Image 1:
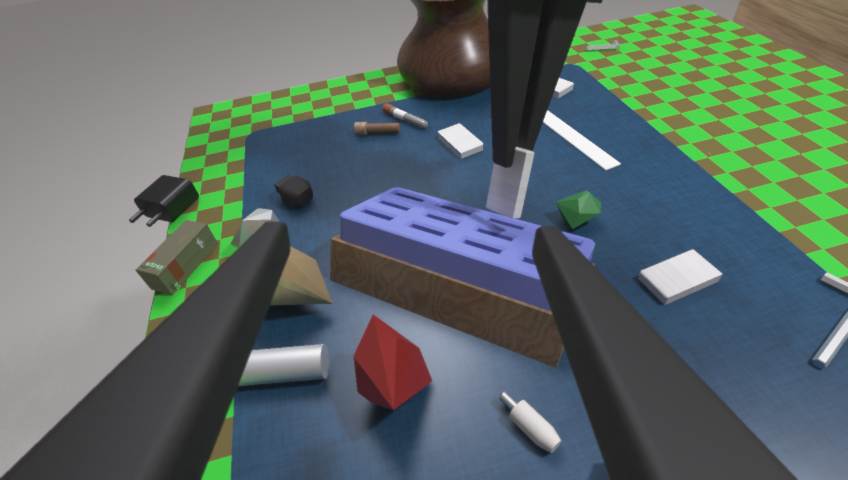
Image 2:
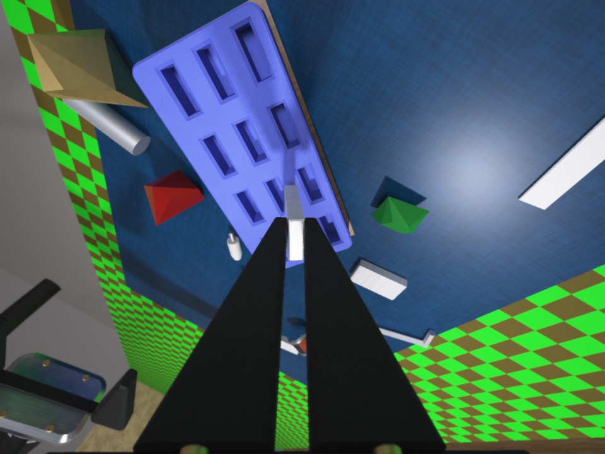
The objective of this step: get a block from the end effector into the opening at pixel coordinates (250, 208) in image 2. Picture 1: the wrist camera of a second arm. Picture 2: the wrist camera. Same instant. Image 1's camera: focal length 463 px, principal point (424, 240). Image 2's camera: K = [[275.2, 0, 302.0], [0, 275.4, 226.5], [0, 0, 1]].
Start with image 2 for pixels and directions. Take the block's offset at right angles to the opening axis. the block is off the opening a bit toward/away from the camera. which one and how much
toward, 16.4 mm
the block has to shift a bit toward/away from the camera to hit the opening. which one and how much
away, 16.4 mm
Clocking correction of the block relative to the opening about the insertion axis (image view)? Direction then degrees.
CCW 24 deg
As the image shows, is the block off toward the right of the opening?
Yes
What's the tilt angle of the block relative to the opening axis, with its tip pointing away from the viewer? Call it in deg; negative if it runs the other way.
+4
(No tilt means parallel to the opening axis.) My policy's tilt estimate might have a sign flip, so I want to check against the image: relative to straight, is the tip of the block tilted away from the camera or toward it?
The tip is tilted away from the camera.
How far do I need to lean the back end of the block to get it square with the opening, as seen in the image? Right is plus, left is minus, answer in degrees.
-5°
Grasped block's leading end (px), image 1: (502, 213)
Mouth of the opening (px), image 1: (481, 244)
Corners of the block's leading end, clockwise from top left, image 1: (487, 208), (493, 207), (518, 218), (512, 219)
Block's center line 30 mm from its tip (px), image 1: (511, 168)
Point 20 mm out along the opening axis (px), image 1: (486, 214)
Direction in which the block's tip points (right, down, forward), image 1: [-0.13, 0.93, 0.35]
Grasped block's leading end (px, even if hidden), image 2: (290, 202)
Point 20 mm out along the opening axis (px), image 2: (245, 224)
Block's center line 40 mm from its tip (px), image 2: (295, 237)
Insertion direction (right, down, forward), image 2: [-0.01, -0.55, 0.83]
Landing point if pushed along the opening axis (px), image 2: (290, 194)
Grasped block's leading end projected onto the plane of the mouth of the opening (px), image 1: (499, 229)
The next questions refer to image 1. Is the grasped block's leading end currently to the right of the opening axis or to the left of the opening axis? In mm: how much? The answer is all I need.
Right, 9.8 mm
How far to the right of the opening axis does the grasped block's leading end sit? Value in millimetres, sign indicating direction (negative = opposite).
+9.8
